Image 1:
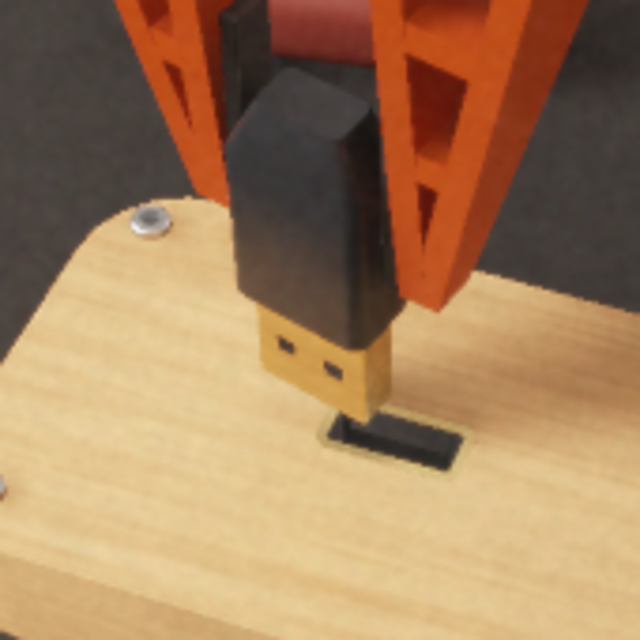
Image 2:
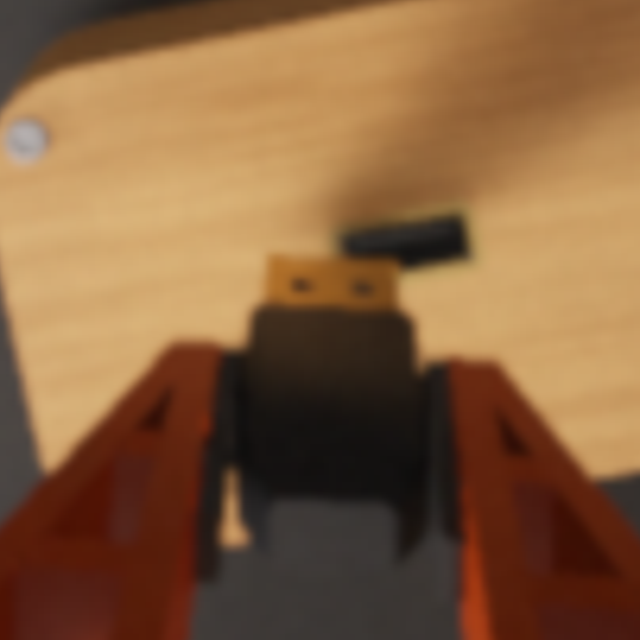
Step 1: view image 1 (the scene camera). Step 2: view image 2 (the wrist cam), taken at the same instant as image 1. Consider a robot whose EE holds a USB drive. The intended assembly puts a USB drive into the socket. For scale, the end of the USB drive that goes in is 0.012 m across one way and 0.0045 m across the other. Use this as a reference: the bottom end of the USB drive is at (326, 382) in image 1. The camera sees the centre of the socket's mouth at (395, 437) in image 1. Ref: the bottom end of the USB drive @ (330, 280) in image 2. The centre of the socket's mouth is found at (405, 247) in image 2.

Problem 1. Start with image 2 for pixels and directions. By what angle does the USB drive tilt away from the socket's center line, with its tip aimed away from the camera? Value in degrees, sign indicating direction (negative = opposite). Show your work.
Tip at (330, 280)
30 mm back along its center line: (332, 484)
If it were straight, that would be at (327, 475)
The difference has a component of 8.9 px away from the camera
At about 13.63 px/mm, that's 8.9 / 13.63 = 0.7 mm
Its rear end leans asin(0.7 / 30) = 1° that way, so its tip points towards the camera
=> -1

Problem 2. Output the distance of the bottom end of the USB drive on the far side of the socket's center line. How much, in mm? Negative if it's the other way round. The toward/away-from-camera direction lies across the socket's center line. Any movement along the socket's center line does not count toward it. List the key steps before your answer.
Image 2: tip at (330, 280), socket at (405, 247)
Image 1: tip at (326, 382), socket at (395, 437)
Let g be the gap along the axis, d the offset away from image 2's camera, and s the offset to the right in image 2
s ≈ -7.0 mm
In image 2 it looks 2.4 mm out along the axis: 0.42 g + 0.91 d + 0.05 s = 2.4
In image 1 it looks 5.2 mm out along the axis: 0.63 g - 0.66 d - 0.41 s = 5.2
Solving: g = 4.6 mm, d = 0.9 mm
=> +0.9

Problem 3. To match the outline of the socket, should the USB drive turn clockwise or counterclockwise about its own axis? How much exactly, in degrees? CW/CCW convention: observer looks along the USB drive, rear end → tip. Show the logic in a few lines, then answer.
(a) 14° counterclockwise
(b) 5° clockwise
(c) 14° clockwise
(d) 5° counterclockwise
Across its tip, its midline runs from (265, 276) to (396, 283)
Matched to the socket, that would run from (267, 292) to (395, 267)
So it's rolled about 14° clockwise
=> a

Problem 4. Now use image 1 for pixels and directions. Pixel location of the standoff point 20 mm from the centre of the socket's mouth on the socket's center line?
(394, 291)

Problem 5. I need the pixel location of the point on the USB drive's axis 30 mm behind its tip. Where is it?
(315, 155)

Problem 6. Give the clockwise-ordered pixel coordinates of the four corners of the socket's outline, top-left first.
(343, 401), (466, 436), (448, 474), (324, 438)

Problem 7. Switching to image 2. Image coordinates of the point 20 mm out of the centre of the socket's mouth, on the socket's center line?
(414, 359)

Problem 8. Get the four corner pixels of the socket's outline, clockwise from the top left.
(335, 235), (463, 210), (475, 260), (347, 284)

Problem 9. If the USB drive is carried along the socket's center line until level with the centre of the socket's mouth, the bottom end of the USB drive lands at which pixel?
(331, 257)

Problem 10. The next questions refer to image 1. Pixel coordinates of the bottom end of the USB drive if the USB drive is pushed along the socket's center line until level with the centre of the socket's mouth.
(327, 413)
